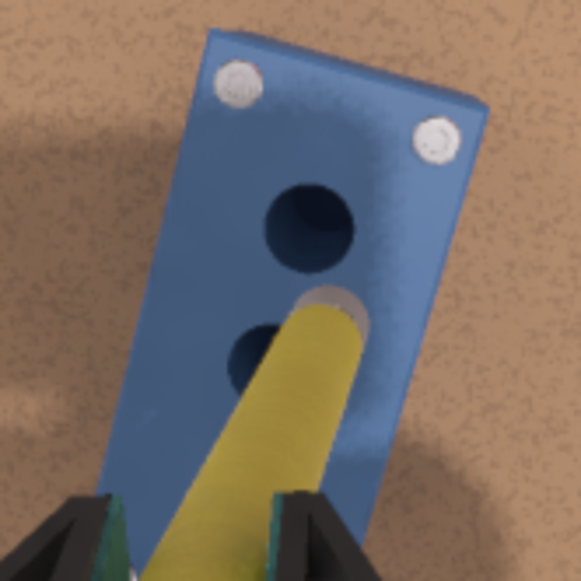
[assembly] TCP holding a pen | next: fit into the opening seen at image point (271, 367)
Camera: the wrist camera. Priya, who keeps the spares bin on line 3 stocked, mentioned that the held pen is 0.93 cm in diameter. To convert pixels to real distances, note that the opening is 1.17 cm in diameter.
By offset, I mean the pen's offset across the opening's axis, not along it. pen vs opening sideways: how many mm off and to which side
8.8 mm, right
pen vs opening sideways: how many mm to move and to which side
8.8 mm, left
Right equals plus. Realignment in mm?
-8.8 mm
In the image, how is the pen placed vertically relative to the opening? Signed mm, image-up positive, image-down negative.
+9.5 mm
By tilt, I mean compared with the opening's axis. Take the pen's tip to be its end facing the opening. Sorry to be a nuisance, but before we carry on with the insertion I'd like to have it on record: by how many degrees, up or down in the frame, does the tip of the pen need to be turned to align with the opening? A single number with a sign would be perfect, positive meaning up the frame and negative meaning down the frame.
-3°
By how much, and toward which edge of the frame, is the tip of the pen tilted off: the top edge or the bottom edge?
3° toward the top edge
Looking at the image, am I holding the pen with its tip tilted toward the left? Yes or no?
No
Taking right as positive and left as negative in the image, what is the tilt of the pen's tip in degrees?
3°
